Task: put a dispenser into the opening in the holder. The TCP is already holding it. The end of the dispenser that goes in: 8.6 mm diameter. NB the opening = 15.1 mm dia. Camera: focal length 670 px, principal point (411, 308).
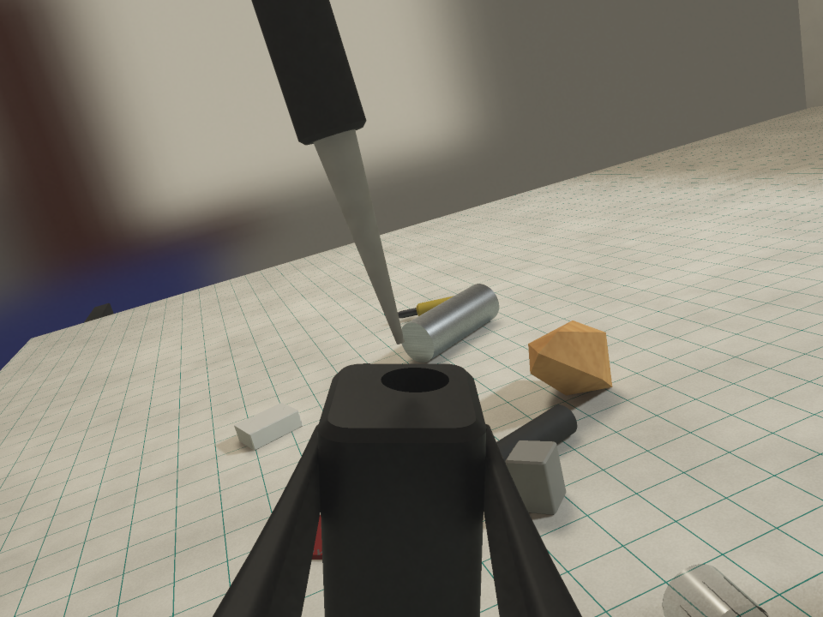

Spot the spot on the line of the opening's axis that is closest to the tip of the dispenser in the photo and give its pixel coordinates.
(415, 336)
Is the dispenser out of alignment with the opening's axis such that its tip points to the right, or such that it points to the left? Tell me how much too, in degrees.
17° right
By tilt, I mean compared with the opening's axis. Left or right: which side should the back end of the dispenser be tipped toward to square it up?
Right
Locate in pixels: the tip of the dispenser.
(400, 342)
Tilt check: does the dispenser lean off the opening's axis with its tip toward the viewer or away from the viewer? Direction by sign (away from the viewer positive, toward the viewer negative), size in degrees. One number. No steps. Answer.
-2
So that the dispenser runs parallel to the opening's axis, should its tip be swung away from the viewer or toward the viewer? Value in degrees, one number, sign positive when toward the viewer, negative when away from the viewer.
-2
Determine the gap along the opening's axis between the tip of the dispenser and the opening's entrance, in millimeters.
9.8
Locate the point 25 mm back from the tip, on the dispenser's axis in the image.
(364, 229)
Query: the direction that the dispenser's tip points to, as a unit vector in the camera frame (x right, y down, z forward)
[0.29, 0.93, 0.22]
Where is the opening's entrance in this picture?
(415, 379)
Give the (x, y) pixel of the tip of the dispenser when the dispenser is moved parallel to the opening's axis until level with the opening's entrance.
(400, 386)
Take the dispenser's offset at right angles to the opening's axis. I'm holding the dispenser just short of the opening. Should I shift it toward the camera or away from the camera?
I should shift it away from the camera.
